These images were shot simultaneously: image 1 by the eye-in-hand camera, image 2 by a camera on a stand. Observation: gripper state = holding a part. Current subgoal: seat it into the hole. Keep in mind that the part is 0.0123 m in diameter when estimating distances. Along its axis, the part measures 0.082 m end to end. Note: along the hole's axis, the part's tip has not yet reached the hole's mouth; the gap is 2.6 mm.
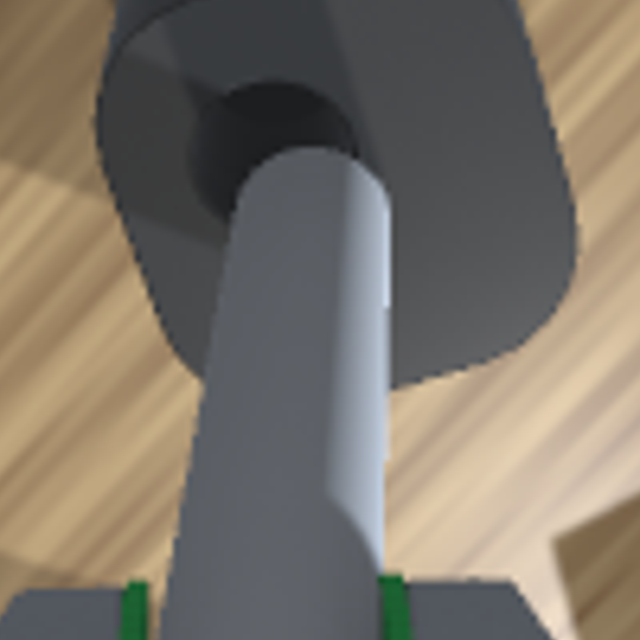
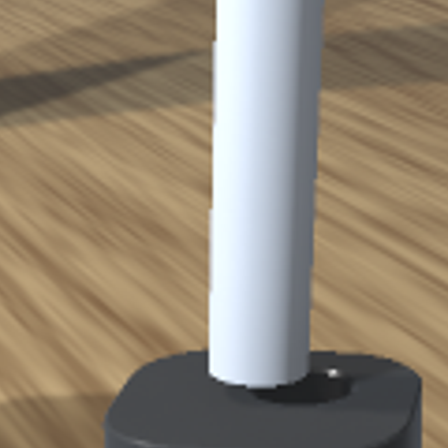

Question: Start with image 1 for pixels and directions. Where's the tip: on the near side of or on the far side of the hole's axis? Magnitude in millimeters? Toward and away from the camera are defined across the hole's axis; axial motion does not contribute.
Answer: 4 mm to the far side
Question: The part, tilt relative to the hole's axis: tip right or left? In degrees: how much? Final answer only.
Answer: 2 degrees right
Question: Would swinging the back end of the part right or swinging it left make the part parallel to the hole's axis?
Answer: right
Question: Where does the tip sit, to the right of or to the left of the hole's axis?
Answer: right
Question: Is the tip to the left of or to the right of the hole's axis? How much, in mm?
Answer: 3 mm right
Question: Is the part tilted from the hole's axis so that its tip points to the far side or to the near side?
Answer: far side
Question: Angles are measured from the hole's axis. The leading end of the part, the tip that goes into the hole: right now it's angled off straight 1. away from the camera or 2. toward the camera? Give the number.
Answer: 1
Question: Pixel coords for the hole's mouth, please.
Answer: (271, 157)
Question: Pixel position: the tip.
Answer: (312, 221)
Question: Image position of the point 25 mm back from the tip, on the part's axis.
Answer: (300, 340)
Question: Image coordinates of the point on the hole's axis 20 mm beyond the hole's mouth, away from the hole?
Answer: (268, 253)
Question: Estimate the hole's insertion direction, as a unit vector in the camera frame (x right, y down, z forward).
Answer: [-0.03, -0.34, 0.94]
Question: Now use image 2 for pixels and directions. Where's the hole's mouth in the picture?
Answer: (302, 385)
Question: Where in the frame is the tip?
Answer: (258, 369)
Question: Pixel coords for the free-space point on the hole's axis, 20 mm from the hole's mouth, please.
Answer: (300, 230)
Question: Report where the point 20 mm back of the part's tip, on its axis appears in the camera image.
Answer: (263, 212)
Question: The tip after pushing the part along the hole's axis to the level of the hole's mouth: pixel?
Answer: (258, 389)
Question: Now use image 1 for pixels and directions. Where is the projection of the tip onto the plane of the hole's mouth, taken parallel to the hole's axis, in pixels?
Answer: (312, 209)
